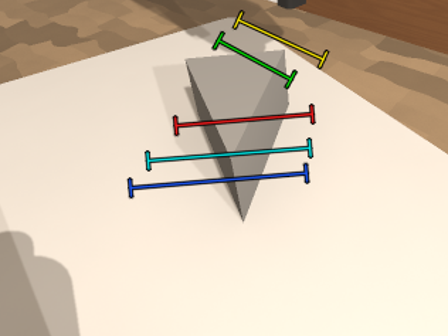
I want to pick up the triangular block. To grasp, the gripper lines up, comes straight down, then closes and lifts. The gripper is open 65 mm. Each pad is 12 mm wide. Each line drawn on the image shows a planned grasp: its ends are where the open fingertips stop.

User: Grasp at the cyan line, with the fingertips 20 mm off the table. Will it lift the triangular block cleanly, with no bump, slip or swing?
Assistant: Yes.
